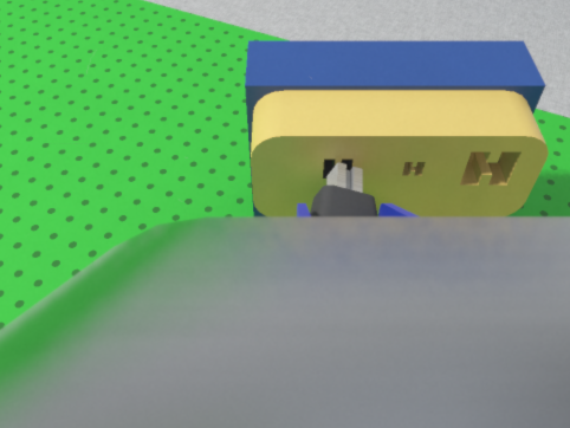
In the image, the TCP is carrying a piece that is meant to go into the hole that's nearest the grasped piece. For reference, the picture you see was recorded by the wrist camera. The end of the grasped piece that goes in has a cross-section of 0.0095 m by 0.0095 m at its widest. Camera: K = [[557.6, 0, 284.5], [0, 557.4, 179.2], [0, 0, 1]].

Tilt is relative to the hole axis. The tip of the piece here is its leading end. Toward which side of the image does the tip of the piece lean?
Right
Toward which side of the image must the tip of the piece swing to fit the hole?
Left
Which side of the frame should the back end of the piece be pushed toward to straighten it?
Right
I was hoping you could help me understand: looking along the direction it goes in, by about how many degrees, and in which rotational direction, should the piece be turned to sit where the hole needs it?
20° counterclockwise
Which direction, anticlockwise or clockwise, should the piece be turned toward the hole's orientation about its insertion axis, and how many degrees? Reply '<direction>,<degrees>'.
anticlockwise,20
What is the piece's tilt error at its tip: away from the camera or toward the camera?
The tip is off by 9° toward the camera.
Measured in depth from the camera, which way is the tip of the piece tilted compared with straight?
Toward the camera
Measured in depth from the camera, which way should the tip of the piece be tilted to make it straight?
Away from the camera
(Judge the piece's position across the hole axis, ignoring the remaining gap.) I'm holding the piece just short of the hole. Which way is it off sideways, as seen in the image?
Right.
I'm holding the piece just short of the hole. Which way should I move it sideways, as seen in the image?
Left.
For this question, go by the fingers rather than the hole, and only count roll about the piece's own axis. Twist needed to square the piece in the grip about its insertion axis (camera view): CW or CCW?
CCW
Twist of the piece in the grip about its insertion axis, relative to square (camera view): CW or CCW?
CW
